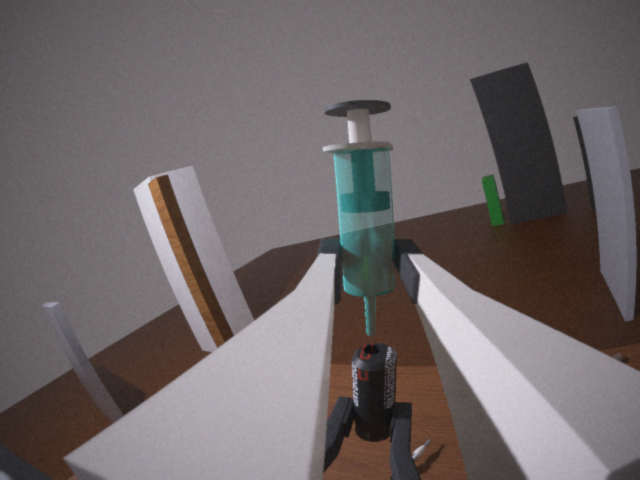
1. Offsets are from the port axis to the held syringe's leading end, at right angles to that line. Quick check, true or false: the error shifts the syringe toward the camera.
False
